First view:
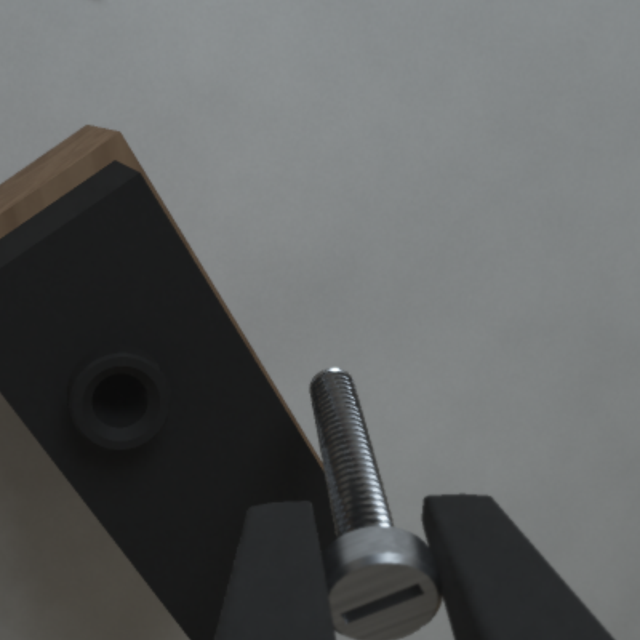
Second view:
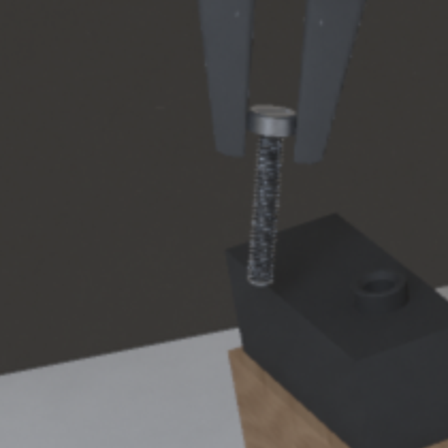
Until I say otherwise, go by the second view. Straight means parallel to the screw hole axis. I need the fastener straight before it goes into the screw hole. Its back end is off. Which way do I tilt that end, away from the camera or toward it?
Toward the camera.
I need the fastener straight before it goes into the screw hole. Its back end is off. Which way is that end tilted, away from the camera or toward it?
Away from the camera.
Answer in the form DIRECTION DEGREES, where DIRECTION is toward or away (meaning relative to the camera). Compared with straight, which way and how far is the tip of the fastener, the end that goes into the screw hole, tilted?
toward 12
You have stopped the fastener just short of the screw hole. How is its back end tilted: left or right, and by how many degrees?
Right, 13°
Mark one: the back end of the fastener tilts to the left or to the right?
right
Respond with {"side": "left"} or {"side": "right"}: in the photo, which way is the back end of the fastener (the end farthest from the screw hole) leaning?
{"side": "right"}
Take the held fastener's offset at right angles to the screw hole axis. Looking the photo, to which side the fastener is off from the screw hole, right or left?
Left
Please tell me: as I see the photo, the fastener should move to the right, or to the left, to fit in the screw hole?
To the right
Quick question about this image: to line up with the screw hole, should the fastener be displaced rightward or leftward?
It should be displaced rightward.
